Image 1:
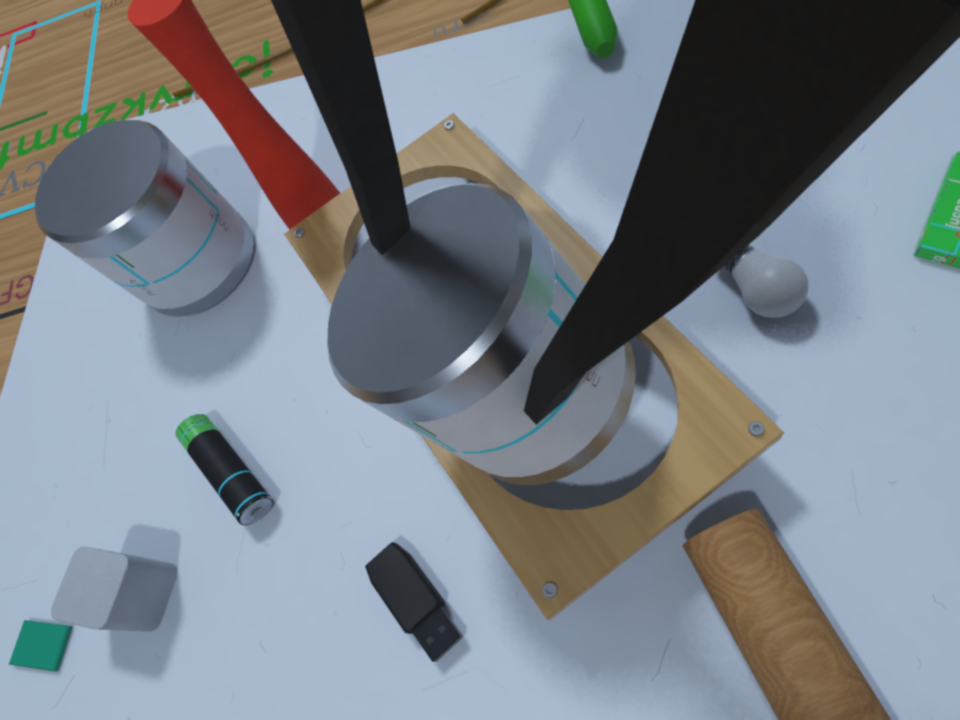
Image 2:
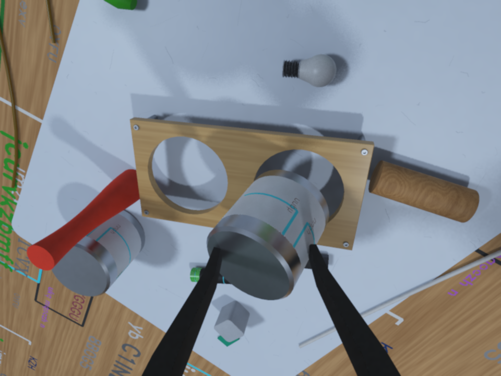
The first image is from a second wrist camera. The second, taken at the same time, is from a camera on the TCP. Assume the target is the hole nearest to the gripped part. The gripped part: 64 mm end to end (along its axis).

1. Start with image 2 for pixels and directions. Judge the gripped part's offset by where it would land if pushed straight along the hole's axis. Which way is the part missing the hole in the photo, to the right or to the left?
It's missing it to the left.
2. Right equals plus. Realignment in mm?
3.5 mm
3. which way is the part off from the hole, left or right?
left
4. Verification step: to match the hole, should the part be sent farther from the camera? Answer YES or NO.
NO
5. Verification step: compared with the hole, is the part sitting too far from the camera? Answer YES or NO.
YES
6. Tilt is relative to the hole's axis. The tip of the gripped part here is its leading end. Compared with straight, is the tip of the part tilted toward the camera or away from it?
The tip is tilted 15° toward the camera.
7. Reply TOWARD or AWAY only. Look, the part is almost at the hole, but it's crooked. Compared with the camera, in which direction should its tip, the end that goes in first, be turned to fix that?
AWAY
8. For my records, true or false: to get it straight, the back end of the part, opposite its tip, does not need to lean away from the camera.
True
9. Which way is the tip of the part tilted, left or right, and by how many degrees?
Right, 14 degrees
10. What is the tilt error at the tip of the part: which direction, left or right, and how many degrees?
Right, 14°
